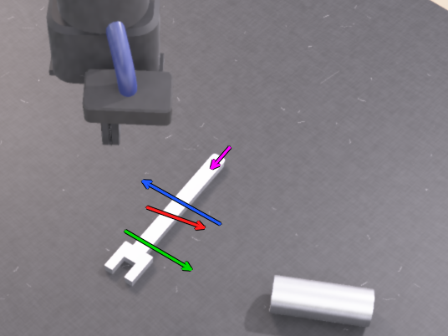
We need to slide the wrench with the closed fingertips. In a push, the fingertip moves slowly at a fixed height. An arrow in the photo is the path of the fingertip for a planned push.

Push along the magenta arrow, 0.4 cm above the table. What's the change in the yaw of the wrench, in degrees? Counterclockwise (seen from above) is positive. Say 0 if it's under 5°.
0
